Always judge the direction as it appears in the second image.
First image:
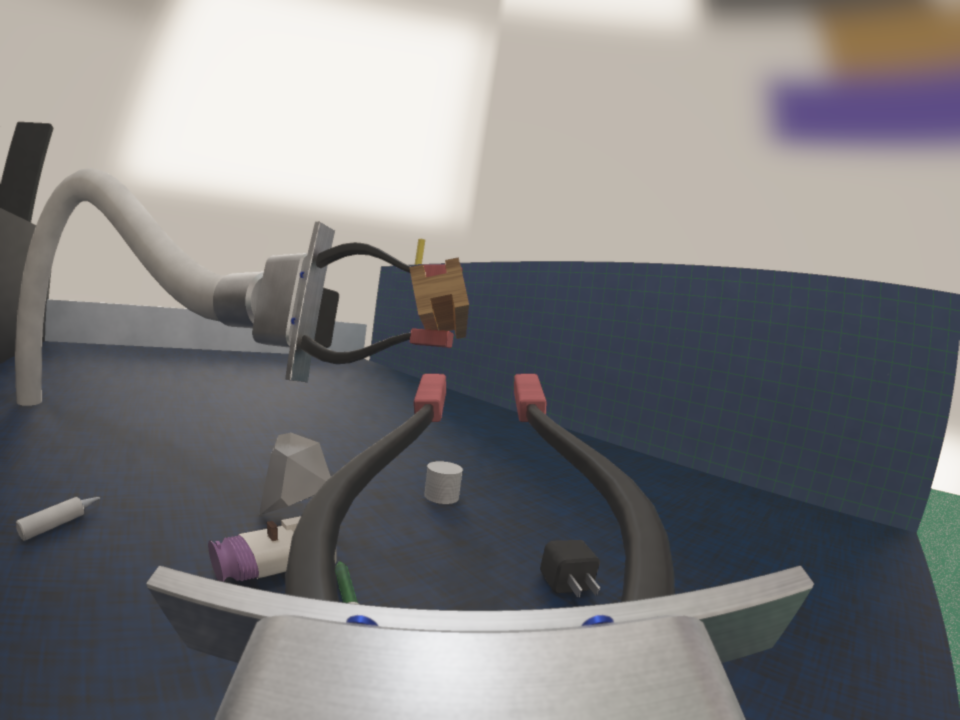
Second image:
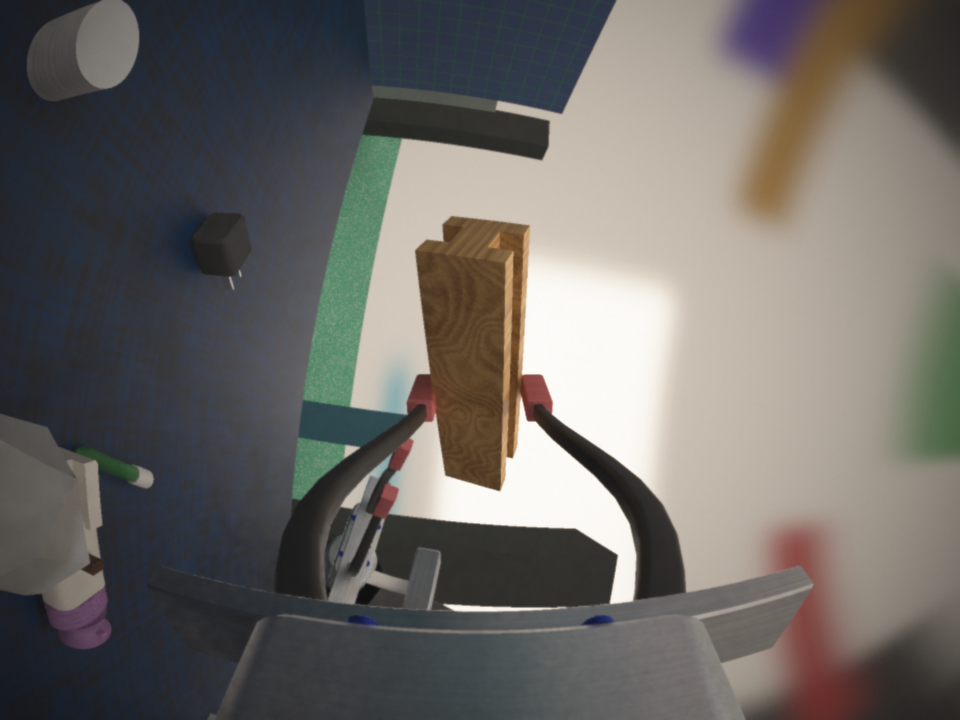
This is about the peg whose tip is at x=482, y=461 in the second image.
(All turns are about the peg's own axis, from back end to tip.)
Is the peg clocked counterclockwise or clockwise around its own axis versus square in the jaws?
Clockwise
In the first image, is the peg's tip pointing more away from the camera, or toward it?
Toward
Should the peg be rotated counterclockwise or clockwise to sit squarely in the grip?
Counterclockwise
